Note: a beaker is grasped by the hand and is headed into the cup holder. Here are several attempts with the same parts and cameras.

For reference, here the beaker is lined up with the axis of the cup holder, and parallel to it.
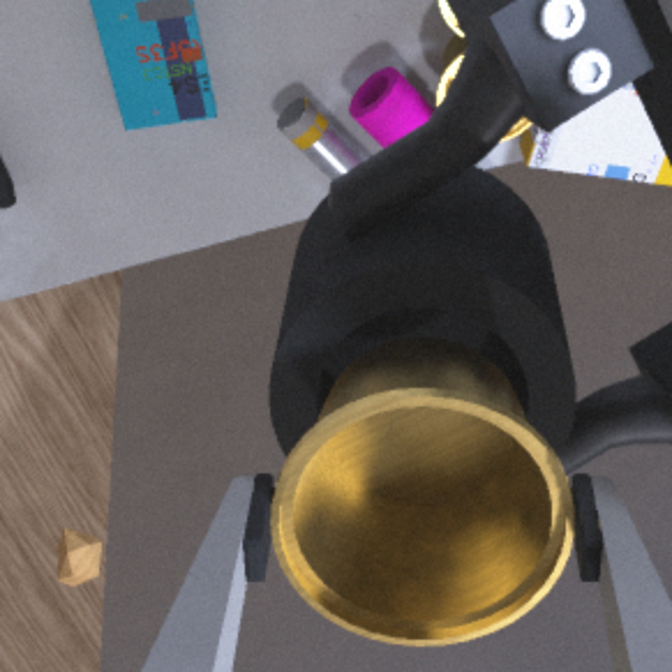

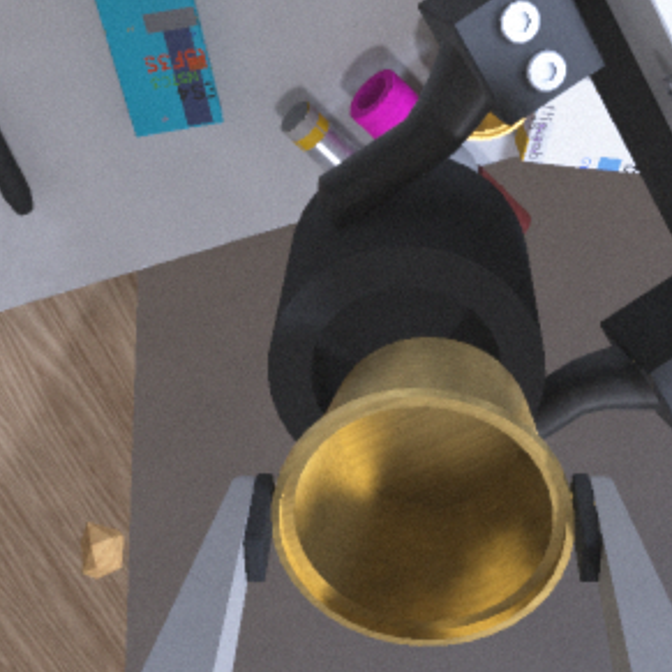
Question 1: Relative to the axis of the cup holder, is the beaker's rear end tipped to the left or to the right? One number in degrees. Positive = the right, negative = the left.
-3

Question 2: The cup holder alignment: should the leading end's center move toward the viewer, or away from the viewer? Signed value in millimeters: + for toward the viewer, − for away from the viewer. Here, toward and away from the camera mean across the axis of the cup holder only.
-6
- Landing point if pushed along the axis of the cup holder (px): [429, 340]
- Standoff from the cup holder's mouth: 26 mm

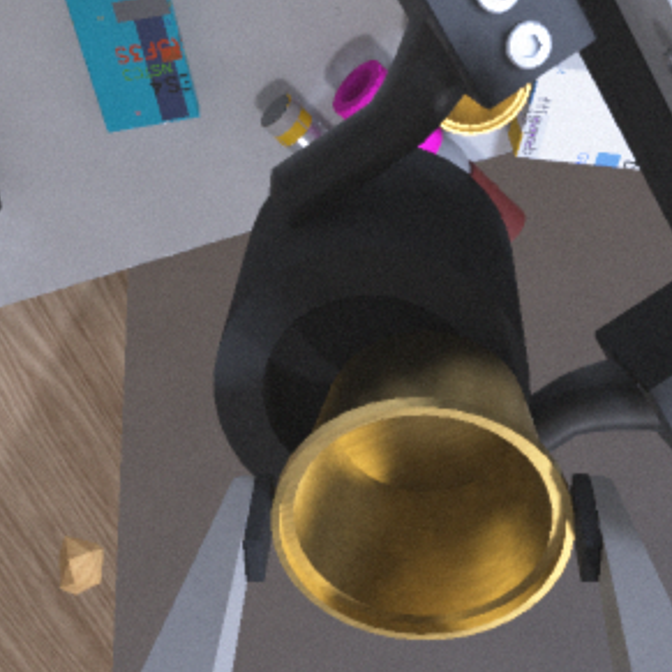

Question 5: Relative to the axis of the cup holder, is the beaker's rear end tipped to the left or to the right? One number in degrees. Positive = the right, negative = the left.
-1

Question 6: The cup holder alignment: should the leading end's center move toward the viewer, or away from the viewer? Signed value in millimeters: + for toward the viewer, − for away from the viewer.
2
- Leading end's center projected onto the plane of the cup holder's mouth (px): [426, 409]
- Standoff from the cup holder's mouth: 2 mm

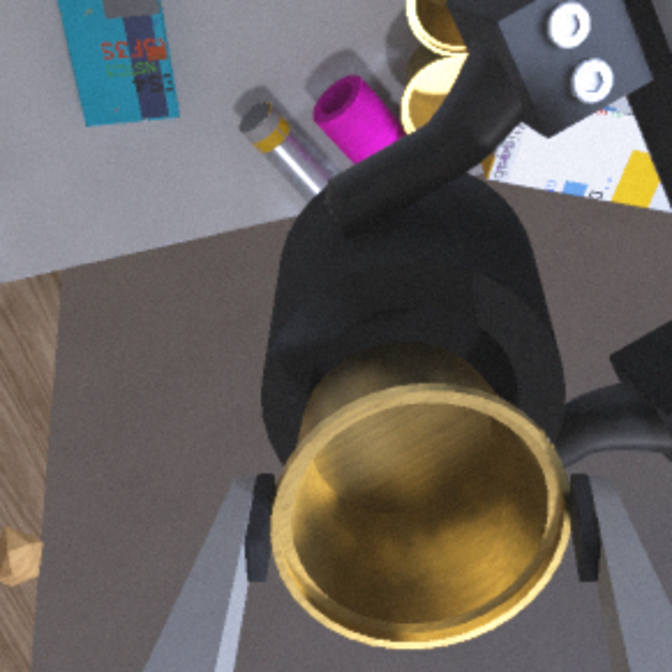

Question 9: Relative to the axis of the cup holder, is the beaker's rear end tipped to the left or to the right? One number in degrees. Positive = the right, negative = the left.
6

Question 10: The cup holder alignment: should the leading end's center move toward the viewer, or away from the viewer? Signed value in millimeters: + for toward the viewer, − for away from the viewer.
0
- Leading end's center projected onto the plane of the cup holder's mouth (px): [399, 403]
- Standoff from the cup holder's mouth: 8 mm

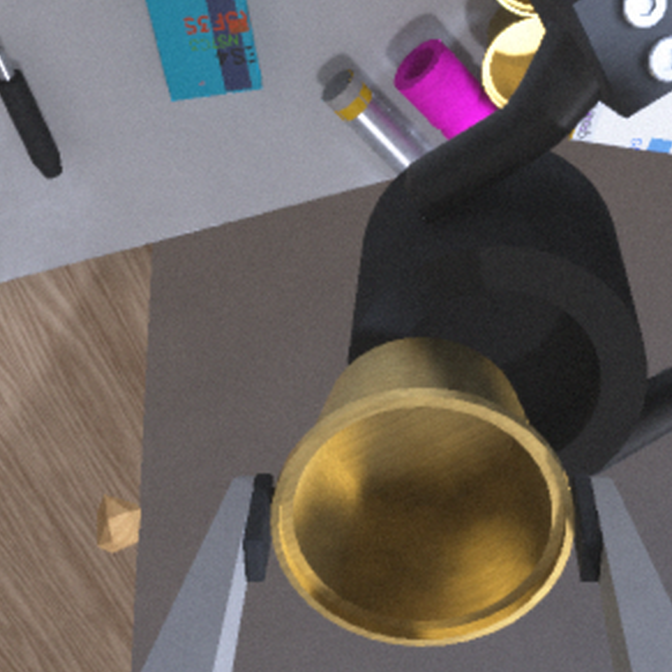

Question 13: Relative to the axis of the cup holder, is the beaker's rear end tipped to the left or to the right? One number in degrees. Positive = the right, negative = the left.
1
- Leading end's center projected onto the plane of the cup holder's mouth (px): [423, 385]
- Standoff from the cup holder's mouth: 11 mm

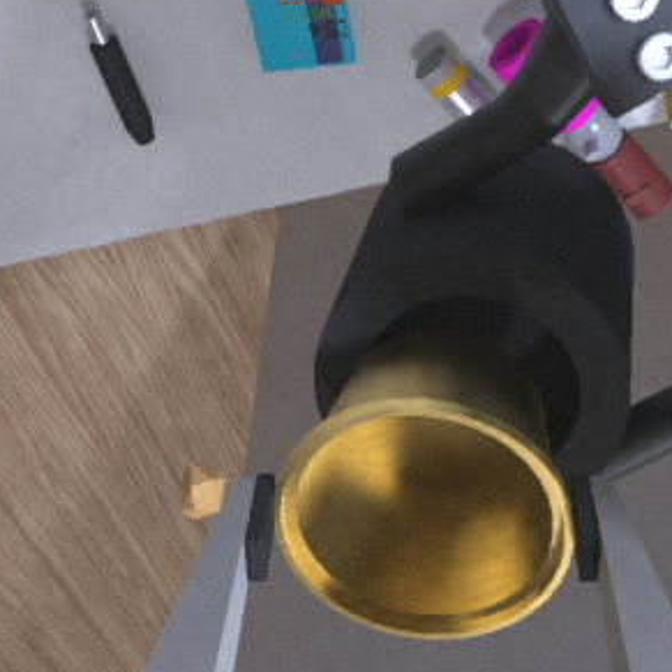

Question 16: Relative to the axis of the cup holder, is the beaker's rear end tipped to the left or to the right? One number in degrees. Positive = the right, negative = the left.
2

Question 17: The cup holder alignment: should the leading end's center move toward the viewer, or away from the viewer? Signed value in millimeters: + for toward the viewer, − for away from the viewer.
3
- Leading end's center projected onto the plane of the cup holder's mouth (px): [445, 408]
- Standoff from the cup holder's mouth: 2 mm

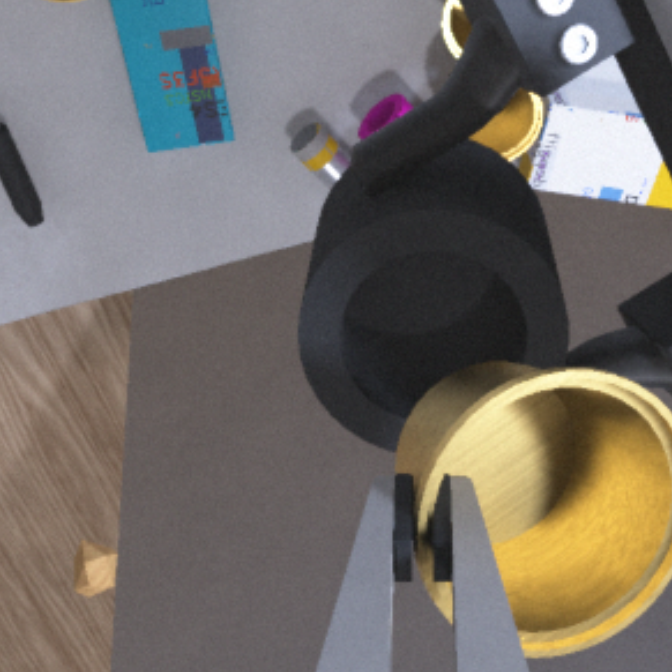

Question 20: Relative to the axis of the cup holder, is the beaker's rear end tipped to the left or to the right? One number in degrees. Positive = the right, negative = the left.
19

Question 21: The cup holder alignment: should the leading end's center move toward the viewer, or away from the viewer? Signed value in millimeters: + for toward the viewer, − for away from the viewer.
2
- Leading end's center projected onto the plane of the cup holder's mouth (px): [479, 350]
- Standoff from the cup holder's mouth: 35 mm

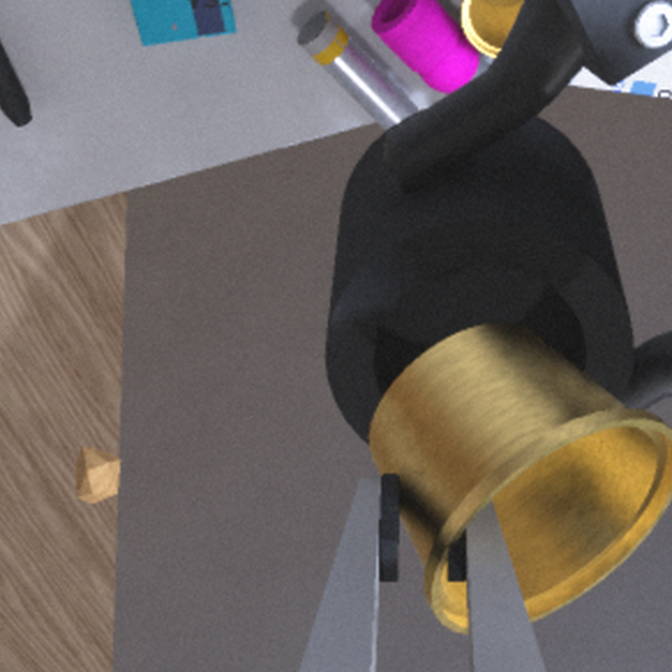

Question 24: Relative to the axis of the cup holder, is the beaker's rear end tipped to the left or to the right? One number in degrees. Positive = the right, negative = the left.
29

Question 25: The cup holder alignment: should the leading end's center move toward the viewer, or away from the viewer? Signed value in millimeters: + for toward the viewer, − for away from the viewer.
-1
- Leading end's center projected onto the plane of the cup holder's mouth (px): [456, 357]
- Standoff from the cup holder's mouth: 11 mm
